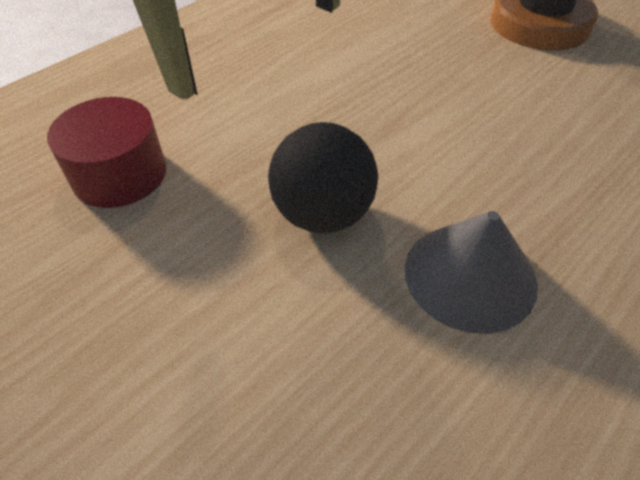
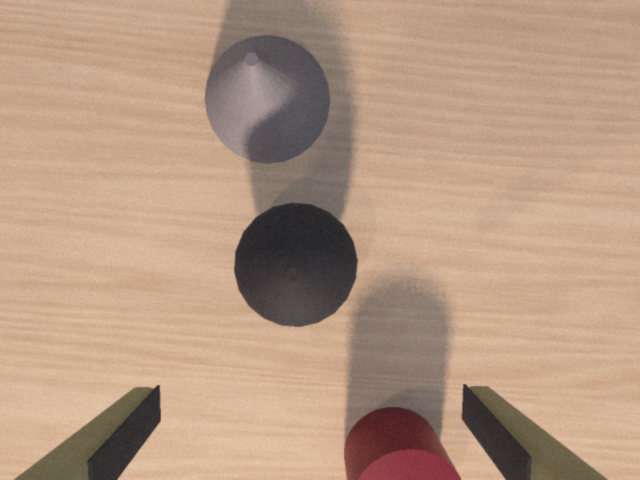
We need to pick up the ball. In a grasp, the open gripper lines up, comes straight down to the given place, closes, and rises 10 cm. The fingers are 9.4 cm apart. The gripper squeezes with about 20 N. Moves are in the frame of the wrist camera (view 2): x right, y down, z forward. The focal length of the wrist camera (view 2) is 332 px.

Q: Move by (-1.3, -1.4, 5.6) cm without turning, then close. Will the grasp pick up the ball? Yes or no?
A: No

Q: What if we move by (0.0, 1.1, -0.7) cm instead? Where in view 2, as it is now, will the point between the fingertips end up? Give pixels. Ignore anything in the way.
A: (312, 450)

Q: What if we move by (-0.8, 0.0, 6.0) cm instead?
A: (298, 342)
